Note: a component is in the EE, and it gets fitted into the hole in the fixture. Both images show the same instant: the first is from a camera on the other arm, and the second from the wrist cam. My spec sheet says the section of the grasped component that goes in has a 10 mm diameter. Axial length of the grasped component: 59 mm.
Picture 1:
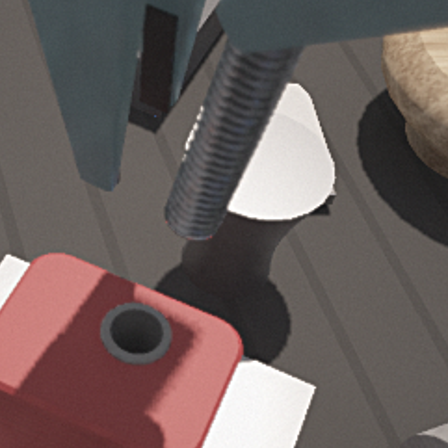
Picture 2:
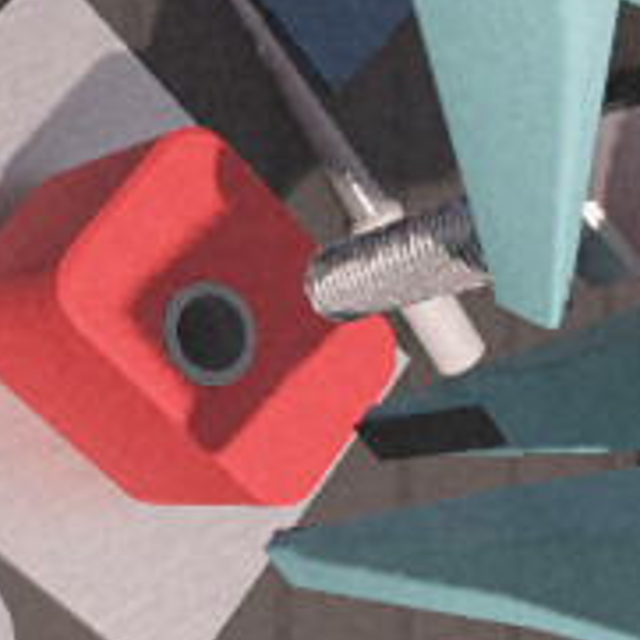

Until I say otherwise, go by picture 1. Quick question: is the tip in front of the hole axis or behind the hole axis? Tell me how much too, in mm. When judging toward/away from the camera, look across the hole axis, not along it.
0.5 mm in front
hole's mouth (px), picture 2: x=212, y=333
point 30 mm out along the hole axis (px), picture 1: x=156, y=242
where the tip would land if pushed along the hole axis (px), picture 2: x=185, y=311
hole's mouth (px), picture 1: x=136, y=331
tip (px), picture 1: x=191, y=218
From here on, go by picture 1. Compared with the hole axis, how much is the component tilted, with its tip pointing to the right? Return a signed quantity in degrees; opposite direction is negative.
-5
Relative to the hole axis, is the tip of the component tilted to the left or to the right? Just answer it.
left
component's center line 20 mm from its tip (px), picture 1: x=226, y=135
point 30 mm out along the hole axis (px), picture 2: x=327, y=315
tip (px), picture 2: x=338, y=284
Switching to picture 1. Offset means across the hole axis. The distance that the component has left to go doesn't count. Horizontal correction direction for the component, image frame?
left
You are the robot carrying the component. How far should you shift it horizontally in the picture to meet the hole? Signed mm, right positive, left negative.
-4.9 mm
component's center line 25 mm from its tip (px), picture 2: x=450, y=247
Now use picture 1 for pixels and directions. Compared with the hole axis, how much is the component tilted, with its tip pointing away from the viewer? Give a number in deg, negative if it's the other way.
+1
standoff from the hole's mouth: 38.9 mm
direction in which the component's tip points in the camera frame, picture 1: [-0.18, 0.51, 0.84]
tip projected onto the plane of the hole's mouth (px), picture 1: x=159, y=338
